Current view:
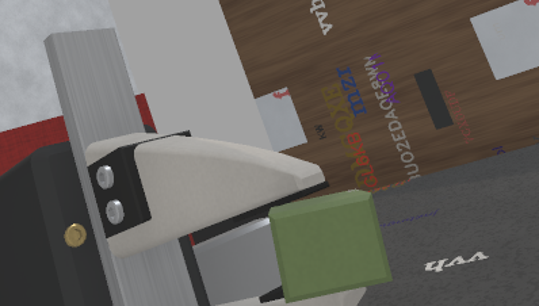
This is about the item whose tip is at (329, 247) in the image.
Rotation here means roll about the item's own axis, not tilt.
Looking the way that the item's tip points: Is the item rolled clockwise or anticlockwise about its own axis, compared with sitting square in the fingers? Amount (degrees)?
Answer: 8.8° anticlockwise
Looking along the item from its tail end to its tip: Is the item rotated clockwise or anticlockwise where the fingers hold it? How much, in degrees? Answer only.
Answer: 8.8° anticlockwise
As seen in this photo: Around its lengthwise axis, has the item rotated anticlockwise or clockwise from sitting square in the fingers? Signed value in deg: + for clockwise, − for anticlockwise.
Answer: 8.8
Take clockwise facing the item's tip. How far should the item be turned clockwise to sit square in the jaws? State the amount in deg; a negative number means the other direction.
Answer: -8.8
